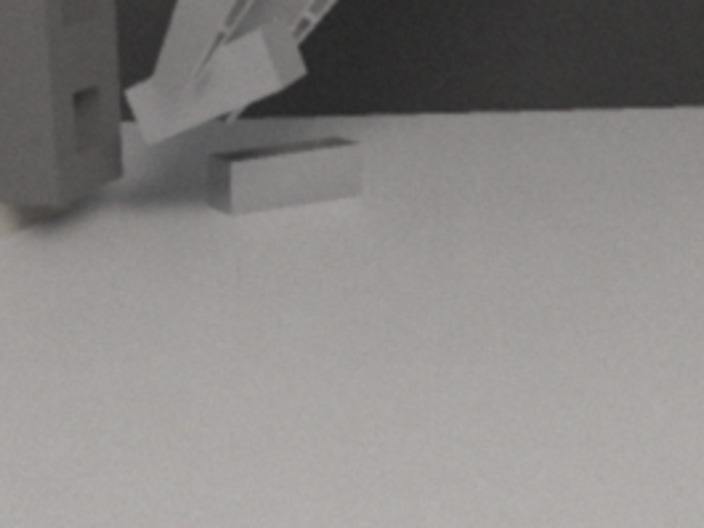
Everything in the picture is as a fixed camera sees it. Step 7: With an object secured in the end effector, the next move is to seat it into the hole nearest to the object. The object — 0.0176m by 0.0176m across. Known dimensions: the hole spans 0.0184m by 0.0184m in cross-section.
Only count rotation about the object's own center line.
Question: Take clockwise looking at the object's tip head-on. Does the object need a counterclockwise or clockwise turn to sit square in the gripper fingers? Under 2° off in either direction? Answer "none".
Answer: counterclockwise

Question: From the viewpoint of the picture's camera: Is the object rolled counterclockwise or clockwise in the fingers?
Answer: counterclockwise

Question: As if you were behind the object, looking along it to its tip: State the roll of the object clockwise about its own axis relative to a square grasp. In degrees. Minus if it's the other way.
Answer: -28
